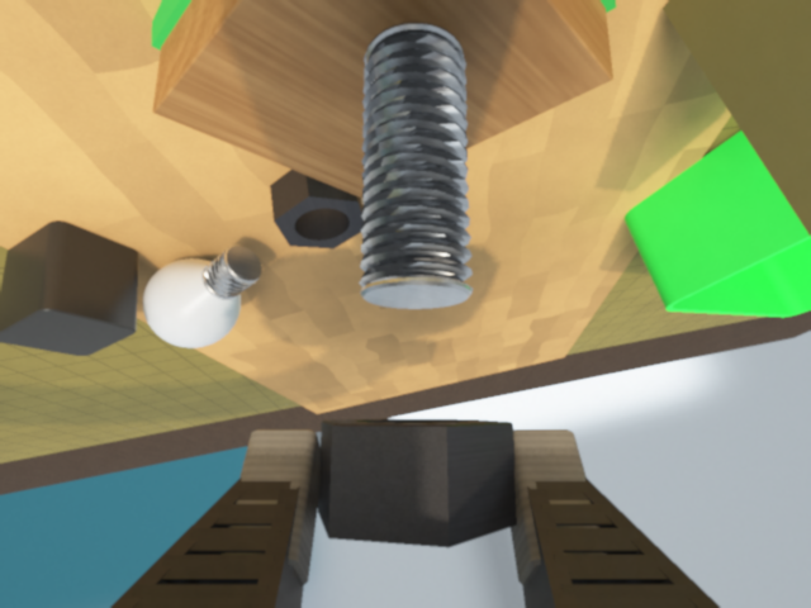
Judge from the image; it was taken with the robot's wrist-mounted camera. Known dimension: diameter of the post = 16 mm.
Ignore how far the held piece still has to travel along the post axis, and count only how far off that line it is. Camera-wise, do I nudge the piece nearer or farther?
nearer
